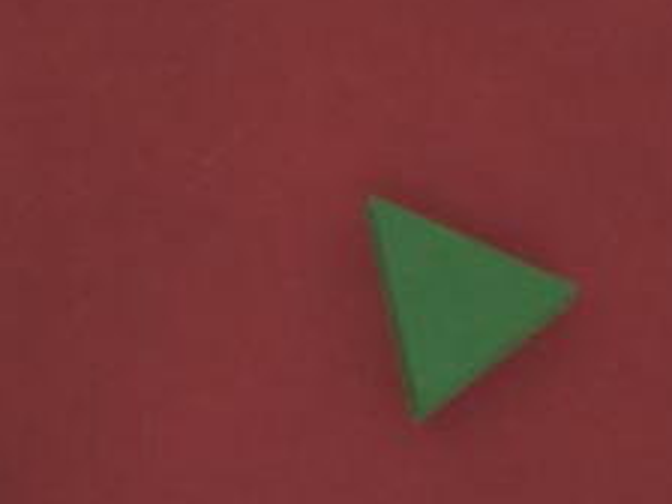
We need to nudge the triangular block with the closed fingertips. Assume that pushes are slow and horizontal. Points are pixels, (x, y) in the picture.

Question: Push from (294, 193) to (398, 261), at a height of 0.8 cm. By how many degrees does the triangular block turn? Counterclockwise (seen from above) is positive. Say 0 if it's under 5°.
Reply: -14
